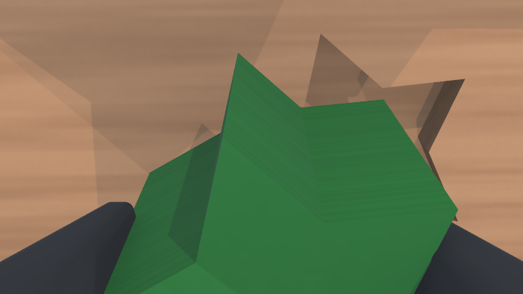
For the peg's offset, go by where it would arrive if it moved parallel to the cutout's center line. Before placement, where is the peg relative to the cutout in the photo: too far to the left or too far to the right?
It's too far to the left.
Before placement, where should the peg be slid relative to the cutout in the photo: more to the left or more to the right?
It should be slid more to the right.
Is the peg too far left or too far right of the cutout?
left
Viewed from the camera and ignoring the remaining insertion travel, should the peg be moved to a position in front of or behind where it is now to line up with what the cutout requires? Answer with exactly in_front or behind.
behind
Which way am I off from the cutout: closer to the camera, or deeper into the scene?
Closer to the camera.
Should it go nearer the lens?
No
